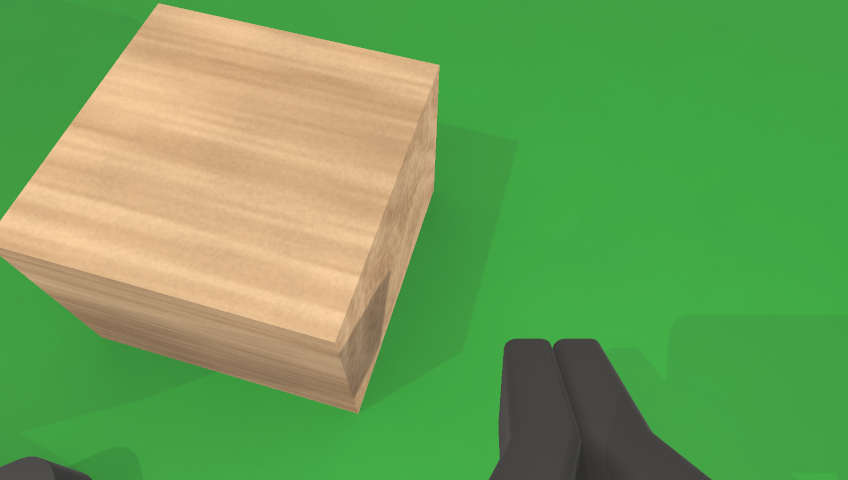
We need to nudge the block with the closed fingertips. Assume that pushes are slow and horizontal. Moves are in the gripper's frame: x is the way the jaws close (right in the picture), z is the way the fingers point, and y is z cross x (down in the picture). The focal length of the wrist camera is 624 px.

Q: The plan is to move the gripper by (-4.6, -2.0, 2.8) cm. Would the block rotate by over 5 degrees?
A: No
